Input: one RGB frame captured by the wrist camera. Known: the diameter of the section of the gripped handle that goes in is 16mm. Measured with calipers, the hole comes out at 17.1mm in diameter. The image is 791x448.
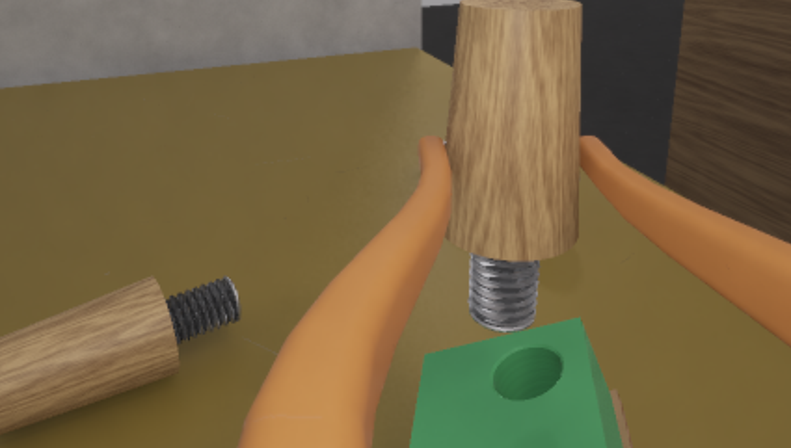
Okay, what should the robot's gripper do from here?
Tilt the gripped handle's back end 23 degrees left and 5 degrees away from the camera, pivoting on its tip. Move the gripped handle 2.0 mm toward the camera. Then slide it straight in.
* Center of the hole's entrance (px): (526,370)
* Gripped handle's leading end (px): (501,313)
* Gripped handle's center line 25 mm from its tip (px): (507,216)
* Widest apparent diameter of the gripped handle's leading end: 63 px
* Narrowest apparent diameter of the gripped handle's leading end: 37 px
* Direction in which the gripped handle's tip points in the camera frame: [0.00, 0.96, 0.27]
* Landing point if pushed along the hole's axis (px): (523,365)
